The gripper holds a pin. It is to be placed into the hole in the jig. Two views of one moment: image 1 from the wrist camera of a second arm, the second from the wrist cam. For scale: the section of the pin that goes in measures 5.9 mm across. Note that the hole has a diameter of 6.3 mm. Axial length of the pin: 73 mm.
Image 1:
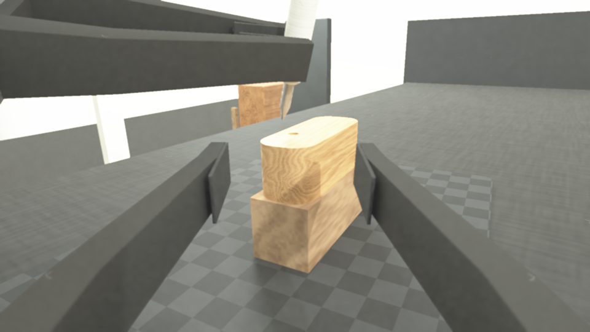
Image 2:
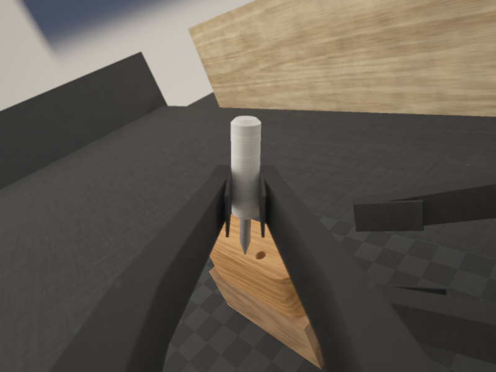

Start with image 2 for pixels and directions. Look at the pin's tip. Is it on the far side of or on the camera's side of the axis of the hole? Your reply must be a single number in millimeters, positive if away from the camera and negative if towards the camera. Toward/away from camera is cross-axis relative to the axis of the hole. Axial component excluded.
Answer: -2.5

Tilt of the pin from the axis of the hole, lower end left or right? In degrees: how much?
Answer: Left, 21°
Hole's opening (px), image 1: (293, 133)
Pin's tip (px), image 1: (282, 119)
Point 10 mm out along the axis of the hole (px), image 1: (292, 116)
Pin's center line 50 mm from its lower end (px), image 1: (298, 32)
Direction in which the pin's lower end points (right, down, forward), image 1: [-0.18, 0.79, 0.58]
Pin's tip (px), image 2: (245, 254)
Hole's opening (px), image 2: (260, 255)
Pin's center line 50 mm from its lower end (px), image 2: (245, 166)
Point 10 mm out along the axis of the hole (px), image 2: (254, 242)
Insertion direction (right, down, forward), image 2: [0.34, 0.82, 0.46]
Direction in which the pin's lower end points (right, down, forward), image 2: [-0.01, 0.92, 0.40]
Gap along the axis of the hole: 7.2 mm
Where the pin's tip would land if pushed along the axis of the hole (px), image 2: (249, 263)
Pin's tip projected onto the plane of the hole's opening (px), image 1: (282, 131)

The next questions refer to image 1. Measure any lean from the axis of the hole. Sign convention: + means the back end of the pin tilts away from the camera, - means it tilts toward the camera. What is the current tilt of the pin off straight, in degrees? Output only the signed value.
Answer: -18

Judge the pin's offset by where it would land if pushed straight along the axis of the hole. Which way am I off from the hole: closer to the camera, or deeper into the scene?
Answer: Deeper into the scene.
